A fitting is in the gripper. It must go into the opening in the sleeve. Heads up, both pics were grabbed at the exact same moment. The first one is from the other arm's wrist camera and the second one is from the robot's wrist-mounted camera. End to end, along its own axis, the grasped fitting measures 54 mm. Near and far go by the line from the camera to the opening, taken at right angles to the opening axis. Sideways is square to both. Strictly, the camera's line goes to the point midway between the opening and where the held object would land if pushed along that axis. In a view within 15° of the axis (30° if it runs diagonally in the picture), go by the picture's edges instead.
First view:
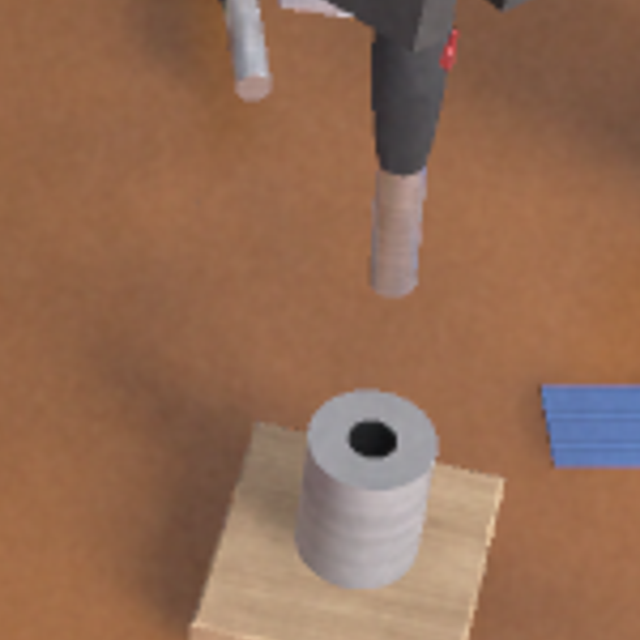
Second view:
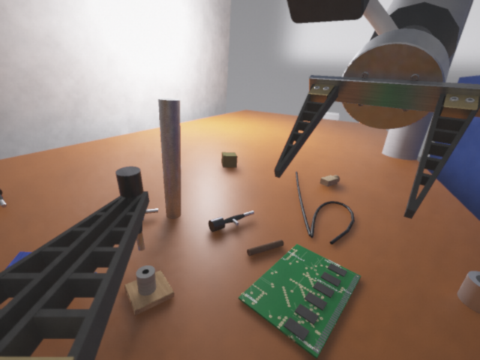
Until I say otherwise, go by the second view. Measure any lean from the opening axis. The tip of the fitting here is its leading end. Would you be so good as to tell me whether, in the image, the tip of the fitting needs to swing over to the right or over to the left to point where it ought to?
It needs to swing 3° over to the left.

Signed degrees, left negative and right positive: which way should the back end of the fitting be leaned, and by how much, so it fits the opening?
+3°

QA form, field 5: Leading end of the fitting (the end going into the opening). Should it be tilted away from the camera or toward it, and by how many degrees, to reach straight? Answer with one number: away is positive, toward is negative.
-4°

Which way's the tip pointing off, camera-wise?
Away from the camera.
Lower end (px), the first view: (391, 282)
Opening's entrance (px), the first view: (372, 439)
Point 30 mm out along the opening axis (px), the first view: (410, 206)
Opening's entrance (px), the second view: (145, 271)
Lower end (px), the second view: (141, 248)
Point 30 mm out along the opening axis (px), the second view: (141, 233)
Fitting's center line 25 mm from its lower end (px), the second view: (136, 216)
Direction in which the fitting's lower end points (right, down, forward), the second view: [-0.06, 0.89, 0.46]
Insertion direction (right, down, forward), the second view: [-0.07, 0.92, 0.38]
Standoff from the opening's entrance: 19.5 mm
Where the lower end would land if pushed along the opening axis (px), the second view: (144, 273)
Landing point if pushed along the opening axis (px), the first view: (368, 428)
